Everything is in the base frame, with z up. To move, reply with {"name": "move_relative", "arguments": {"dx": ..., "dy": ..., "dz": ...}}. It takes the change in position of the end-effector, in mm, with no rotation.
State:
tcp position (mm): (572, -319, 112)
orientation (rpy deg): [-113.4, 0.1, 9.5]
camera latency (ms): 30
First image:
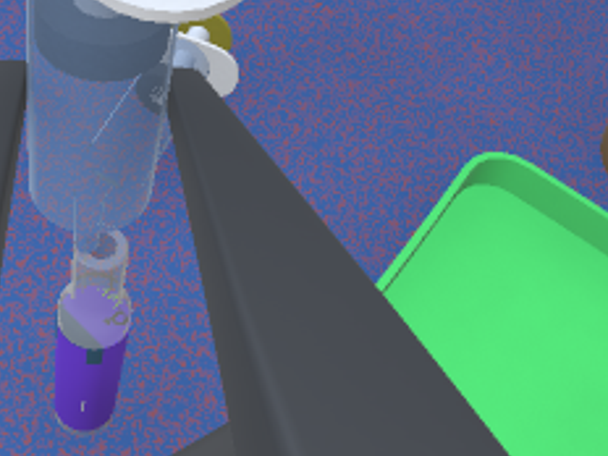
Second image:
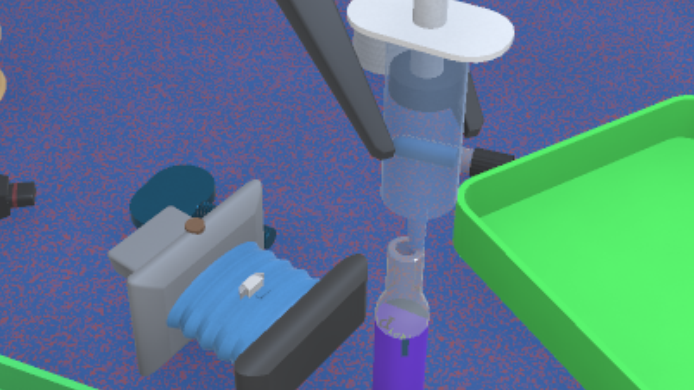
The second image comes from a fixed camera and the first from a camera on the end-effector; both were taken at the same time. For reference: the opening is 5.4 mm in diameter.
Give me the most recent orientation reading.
[-113.4, 0.1, 9.5]

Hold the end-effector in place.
{"name": "move_relative", "arguments": {"dx": 0, "dy": 0, "dz": 0}}
